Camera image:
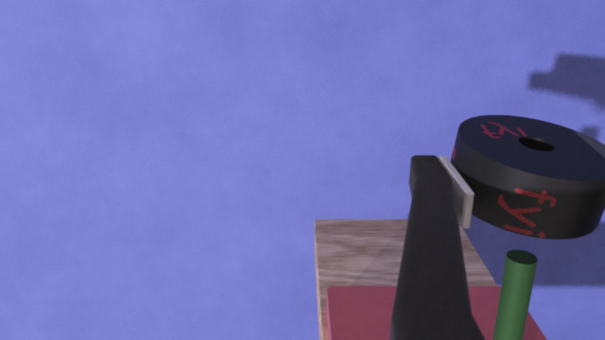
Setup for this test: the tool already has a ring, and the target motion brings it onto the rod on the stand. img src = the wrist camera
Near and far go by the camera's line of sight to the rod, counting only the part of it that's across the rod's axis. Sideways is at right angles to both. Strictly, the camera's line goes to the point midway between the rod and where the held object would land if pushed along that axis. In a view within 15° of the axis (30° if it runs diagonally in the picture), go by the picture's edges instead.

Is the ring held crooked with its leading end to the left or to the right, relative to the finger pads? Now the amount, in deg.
left, 5°
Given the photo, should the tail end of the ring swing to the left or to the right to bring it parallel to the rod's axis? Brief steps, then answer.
Leading end at (519, 198)
10 mm back along its center line: (529, 165)
If it were straight, that would be at (524, 164)
The difference has a component of 5.0 px to the right
At about 4.04 px/mm, that's 5.0 / 4.04 = 1.2 mm
Its tail end leans asin(1.2 / 10) = 7° that way, so its leading end points to the left
Final answer: left
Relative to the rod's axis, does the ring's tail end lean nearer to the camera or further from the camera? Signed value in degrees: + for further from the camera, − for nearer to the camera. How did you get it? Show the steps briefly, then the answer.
If it were straight, the ring would be seen about 68° from end-on
It's seen about 64° from end-on
Its tail end leans 68 - 64 = 4° nearer to the camera, so its leading end points further from the camera
Final answer: -4
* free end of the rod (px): (521, 256)
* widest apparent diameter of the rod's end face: 32 px
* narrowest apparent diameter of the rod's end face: 14 px
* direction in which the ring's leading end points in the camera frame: [-0.09, 0.89, 0.46]
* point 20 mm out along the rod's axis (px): (532, 193)
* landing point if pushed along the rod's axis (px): (509, 256)
